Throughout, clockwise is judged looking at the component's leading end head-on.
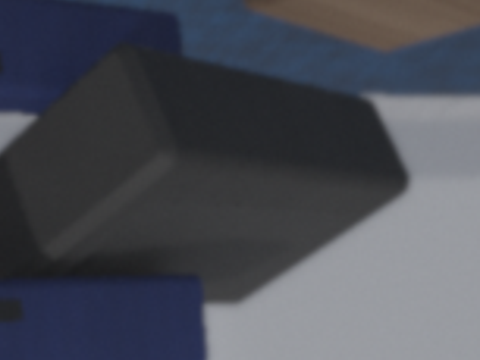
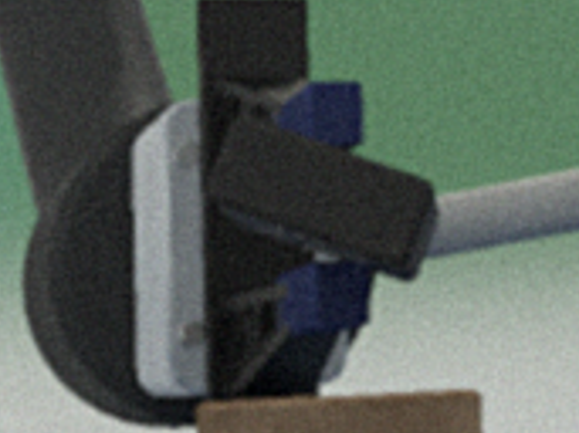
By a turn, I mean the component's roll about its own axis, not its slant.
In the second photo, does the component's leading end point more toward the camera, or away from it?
Toward
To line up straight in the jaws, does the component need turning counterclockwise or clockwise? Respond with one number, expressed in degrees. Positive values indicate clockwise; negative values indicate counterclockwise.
-22.5
